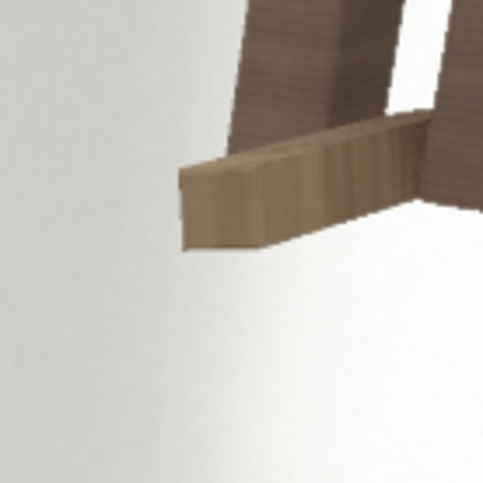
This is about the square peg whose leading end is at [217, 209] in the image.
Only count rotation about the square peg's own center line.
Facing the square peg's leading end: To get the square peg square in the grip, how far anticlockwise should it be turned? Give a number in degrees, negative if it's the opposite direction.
-12.1
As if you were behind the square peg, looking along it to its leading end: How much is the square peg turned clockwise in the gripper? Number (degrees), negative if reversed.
12.1
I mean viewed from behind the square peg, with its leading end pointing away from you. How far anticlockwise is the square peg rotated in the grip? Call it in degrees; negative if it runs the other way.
-12.1
